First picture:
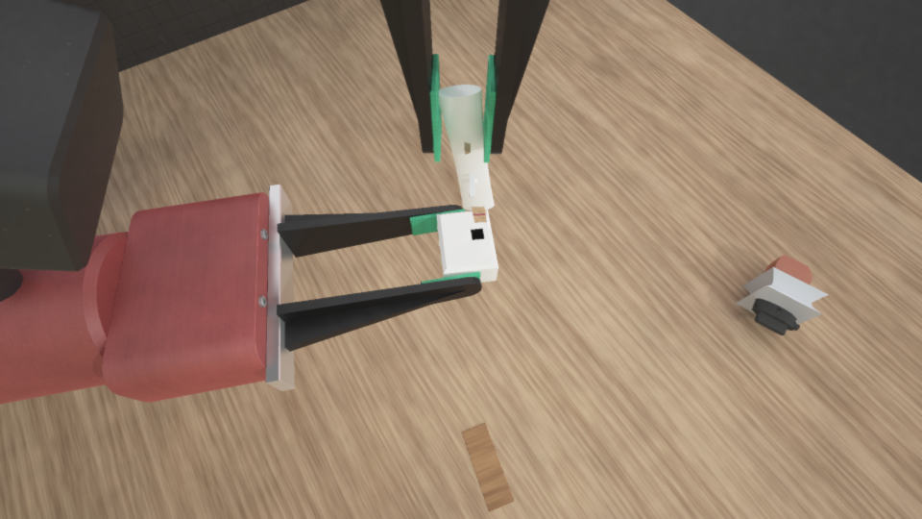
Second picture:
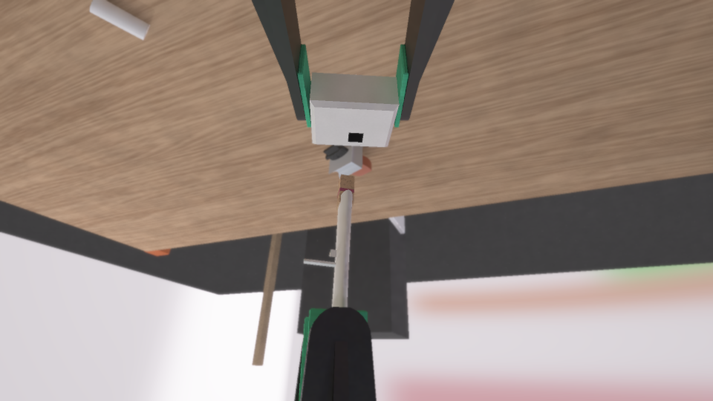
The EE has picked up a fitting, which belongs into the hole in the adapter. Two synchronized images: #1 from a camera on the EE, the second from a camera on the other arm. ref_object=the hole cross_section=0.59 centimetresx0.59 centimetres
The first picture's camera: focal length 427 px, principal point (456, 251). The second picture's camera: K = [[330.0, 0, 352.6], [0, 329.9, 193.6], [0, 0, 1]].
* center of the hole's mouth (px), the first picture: (477, 234)
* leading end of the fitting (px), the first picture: (480, 217)
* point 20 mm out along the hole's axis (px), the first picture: (479, 210)
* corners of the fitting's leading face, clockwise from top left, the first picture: (474, 212), (486, 211), (486, 222), (474, 223)
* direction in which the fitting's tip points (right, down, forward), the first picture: [0.14, 0.42, 0.90]
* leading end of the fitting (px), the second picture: (346, 179)
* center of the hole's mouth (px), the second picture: (355, 137)
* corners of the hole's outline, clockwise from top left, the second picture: (348, 132), (363, 133), (362, 142), (348, 141)
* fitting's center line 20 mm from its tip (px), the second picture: (343, 224)
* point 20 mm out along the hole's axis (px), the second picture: (355, 179)
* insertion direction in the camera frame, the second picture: [0.00, -0.88, 0.48]
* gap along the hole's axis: 20.2 mm
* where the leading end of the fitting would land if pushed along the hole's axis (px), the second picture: (346, 137)
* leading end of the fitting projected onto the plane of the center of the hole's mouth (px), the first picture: (478, 240)
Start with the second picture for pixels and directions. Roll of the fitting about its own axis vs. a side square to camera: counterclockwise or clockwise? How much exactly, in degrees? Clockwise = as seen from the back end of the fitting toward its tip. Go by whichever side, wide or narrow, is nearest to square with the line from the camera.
Unclear from this view: somewhere between 17 degrees clockwise and 12 degrees counterclockwise. A closer look or another angle would help.
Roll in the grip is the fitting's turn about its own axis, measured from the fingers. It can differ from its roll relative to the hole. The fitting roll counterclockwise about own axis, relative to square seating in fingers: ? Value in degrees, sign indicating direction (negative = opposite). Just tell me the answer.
0
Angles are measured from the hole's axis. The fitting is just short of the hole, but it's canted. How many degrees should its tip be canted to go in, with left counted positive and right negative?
+2°
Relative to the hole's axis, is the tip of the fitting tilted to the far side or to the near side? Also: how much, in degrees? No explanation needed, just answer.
8 degrees to the far side
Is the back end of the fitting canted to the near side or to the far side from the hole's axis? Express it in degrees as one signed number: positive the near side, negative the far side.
+8
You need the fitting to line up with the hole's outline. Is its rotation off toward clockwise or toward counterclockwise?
It's off toward clockwise.
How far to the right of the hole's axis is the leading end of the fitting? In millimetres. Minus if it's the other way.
-3.6
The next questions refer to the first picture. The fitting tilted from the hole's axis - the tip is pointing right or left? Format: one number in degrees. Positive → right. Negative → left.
+7
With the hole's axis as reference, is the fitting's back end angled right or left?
left
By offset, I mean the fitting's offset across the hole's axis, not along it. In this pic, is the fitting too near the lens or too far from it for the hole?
Too near
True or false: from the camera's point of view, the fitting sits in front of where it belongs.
True
